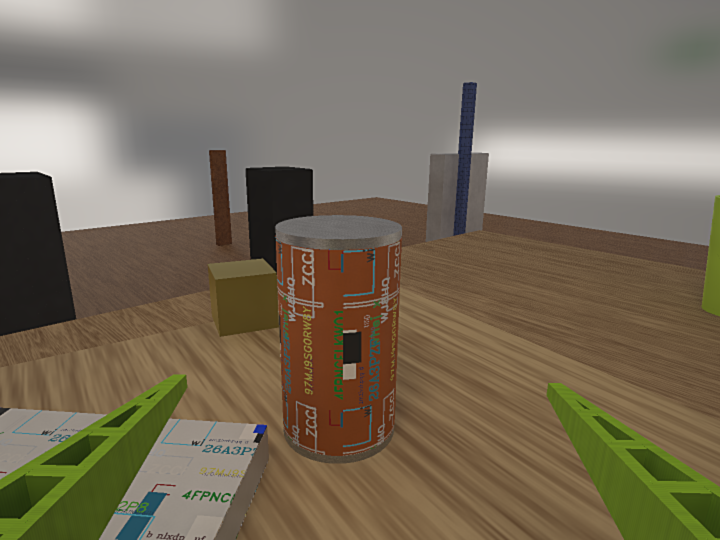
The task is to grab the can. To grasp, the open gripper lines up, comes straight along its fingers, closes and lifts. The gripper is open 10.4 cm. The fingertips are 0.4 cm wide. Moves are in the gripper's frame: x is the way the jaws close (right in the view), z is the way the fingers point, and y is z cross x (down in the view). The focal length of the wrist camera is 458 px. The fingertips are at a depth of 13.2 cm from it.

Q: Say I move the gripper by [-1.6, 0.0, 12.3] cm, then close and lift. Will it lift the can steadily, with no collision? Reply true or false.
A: true

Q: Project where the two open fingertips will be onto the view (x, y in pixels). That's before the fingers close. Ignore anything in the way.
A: [243, 265] and [433, 269]

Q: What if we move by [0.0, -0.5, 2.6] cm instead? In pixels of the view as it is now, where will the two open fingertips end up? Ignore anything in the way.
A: [214, 329] and [520, 335]

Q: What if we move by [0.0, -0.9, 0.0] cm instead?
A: [184, 354] and [551, 361]
